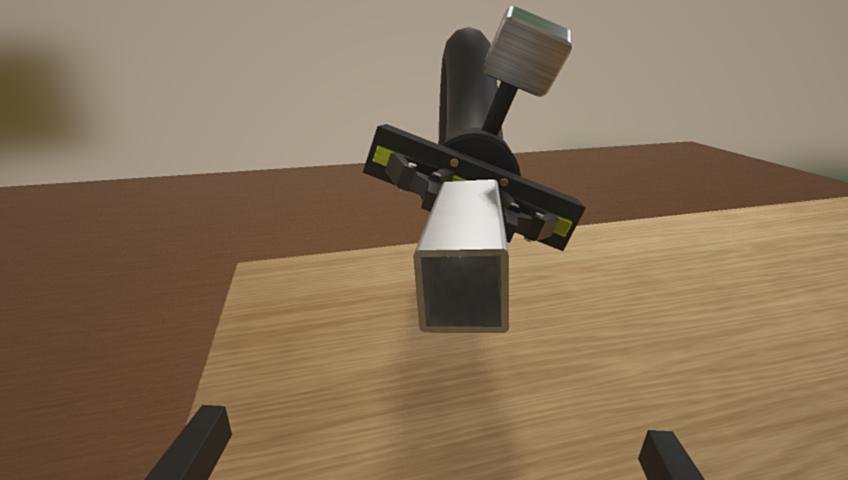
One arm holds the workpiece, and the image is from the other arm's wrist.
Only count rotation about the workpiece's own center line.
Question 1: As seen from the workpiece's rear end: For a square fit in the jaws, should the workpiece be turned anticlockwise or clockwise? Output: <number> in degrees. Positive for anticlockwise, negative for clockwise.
+24
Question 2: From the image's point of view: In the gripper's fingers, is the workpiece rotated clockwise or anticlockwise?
Anticlockwise
